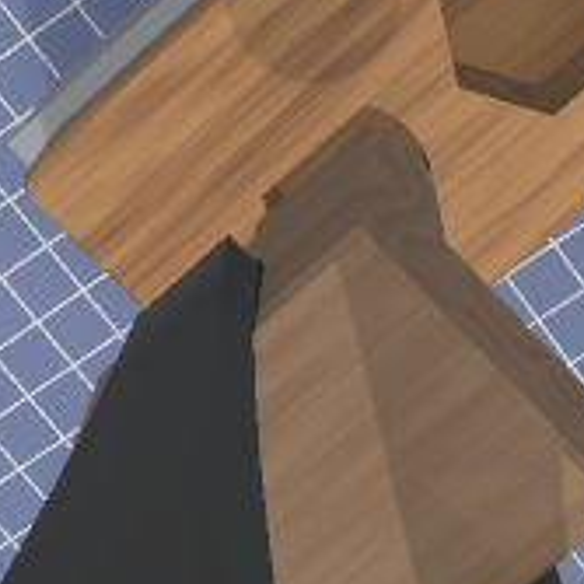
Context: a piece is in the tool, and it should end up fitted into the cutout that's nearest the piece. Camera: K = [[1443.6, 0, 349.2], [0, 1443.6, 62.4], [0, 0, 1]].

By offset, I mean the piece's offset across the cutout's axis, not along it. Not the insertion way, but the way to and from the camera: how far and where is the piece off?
3 mm too close to the camera

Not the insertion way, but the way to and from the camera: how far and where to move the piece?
3 mm farther from the camera

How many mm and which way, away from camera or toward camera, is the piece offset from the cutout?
3 mm toward the camera.
